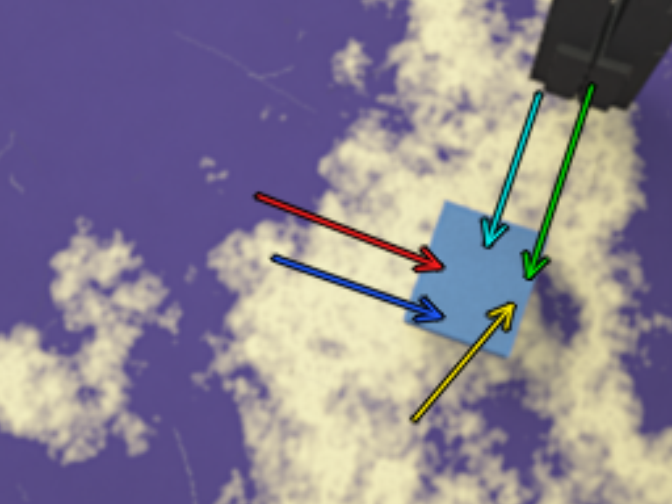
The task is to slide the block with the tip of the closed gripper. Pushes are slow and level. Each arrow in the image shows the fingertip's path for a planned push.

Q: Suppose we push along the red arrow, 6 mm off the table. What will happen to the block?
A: It slides along with almost no turn.
